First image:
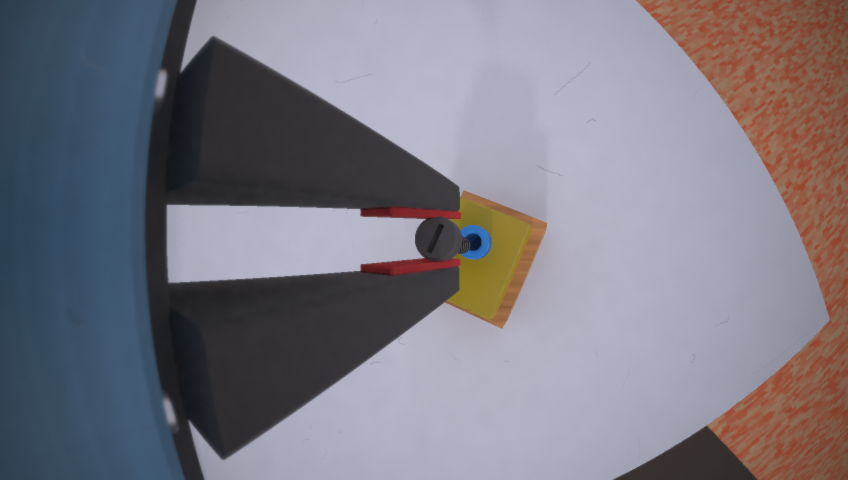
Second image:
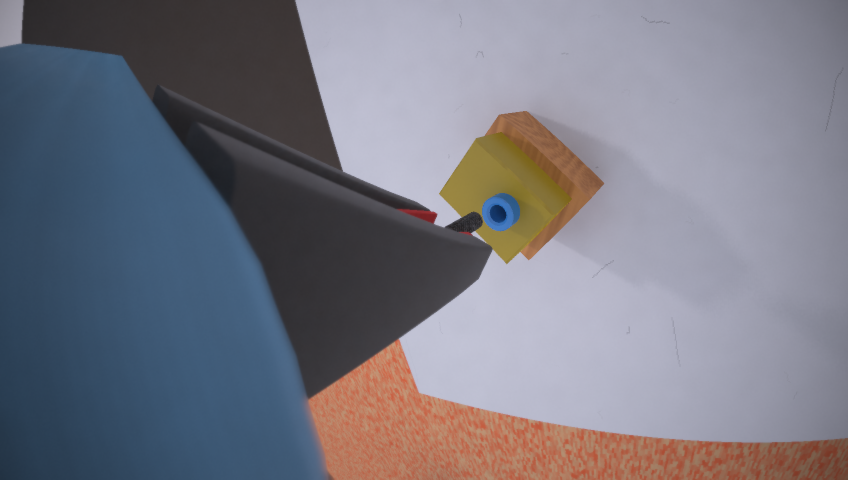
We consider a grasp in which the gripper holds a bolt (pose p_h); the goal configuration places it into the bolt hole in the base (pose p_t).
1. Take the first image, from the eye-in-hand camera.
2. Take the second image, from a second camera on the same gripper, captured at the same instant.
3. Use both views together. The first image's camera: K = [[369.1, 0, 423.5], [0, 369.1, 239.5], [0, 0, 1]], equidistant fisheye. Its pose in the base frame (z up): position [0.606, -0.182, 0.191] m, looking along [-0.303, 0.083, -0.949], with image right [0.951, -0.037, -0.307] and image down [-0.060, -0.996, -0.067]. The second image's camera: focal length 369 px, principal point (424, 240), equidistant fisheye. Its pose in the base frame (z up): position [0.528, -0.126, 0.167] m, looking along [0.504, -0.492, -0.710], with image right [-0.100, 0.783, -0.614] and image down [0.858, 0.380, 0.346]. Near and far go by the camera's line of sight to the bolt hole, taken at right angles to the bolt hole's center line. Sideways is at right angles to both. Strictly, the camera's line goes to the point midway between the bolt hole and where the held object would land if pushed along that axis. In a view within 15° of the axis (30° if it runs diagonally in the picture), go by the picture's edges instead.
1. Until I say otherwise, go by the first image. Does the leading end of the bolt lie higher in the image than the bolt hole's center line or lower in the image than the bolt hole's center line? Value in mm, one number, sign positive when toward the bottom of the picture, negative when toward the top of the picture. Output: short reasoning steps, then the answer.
Tip at (462, 245), bolt hole at (472, 241)
Gap along the axis ≈ 12.4 mm
Pushed straight in, it lands at (469, 247)
Its miss has a component of 5.1 px toward the bottom of the picture
Scale that way ≈ 2.72 px/mm
Offset = 5.1 / 2.72 = 1.9 mm
=> 1.9
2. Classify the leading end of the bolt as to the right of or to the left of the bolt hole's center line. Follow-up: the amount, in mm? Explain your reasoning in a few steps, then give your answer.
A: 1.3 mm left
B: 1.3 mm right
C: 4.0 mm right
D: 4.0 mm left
Tip at (462, 245), bolt hole at (472, 241)
Gap along the axis ≈ 12.4 mm
Pushed straight in, it lands at (469, 247)
Its miss has a component of 3.5 px to the left
Scale that way ≈ 2.67 px/mm
Offset = 3.5 / 2.67 = 1.3 mm
=> A
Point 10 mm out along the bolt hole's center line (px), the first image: (467, 240)
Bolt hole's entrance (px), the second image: (496, 214)
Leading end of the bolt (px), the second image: (475, 220)
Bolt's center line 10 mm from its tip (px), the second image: (458, 229)
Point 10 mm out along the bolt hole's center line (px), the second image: (483, 223)
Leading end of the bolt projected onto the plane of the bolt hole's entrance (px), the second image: (493, 209)
